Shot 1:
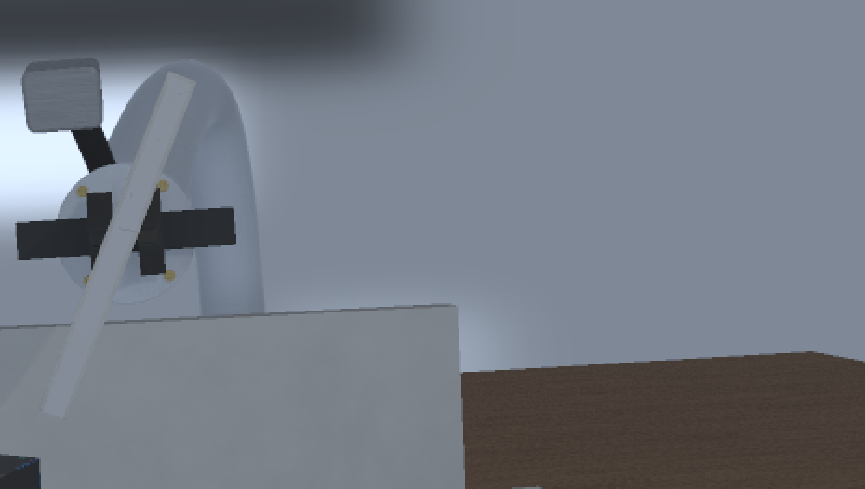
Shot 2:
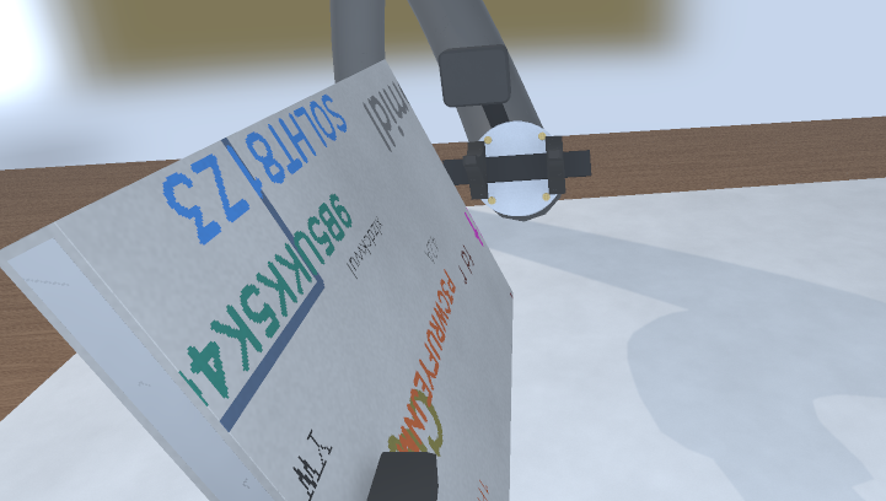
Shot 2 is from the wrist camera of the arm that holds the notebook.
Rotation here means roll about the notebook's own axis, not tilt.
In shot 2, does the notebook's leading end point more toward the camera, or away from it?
away

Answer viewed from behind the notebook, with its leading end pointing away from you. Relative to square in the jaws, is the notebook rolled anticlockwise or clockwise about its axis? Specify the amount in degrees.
anticlockwise, 25.2°
